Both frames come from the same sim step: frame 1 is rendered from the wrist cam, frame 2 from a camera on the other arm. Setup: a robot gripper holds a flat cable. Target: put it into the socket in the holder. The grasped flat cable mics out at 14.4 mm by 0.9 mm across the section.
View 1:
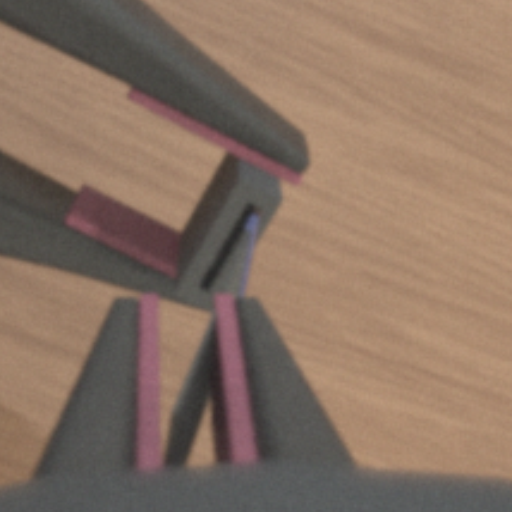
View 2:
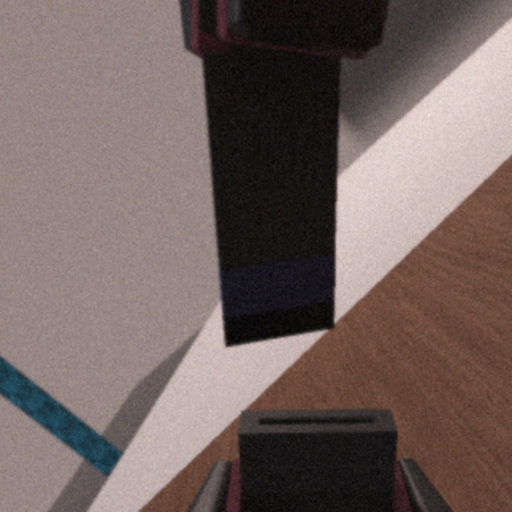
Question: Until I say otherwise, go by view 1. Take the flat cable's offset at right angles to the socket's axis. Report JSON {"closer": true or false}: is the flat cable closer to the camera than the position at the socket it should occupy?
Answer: {"closer": true}
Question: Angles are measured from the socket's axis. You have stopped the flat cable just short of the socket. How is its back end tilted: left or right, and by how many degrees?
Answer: Left, 8°
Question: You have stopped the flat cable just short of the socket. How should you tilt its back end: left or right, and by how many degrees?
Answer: Right, 8°
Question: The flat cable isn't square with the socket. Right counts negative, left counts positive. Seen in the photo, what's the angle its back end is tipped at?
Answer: 8°
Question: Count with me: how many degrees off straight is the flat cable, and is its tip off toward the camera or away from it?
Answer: 5 degrees, away from the camera.
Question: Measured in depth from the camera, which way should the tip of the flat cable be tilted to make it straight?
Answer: Toward the camera
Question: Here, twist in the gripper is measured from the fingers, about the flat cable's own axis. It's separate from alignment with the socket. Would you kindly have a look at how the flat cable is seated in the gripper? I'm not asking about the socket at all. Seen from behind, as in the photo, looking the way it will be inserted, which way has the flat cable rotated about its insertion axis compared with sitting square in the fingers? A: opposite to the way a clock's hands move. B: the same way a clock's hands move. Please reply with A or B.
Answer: B
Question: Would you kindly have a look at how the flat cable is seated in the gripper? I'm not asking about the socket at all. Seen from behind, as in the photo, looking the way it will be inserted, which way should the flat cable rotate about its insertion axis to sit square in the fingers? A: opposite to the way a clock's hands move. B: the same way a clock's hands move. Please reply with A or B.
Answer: A
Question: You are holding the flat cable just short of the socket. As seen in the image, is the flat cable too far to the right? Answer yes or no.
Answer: Yes
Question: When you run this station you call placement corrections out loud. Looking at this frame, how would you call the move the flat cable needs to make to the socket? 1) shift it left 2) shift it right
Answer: 1
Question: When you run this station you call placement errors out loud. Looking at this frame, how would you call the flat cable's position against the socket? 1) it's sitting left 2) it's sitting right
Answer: 2
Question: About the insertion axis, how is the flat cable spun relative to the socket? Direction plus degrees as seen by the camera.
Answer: CCW 19°
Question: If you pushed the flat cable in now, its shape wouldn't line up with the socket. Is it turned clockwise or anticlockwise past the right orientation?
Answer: It's turned anticlockwise past it.
